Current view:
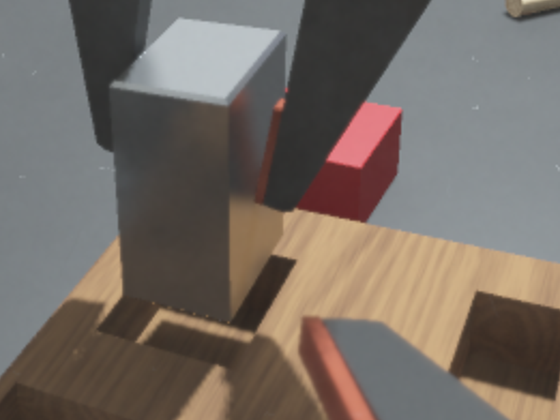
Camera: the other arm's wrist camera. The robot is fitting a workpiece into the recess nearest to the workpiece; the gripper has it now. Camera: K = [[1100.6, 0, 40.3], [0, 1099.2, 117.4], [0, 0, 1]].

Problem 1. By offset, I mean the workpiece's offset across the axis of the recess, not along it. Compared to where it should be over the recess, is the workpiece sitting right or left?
right
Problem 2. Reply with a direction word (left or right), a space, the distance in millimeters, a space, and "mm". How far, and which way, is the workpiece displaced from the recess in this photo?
right 1 mm
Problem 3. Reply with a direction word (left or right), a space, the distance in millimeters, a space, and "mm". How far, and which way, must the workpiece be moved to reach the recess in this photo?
left 1 mm
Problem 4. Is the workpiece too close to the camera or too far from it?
Too far
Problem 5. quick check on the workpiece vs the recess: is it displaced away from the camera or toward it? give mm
away from the camera, 3 mm
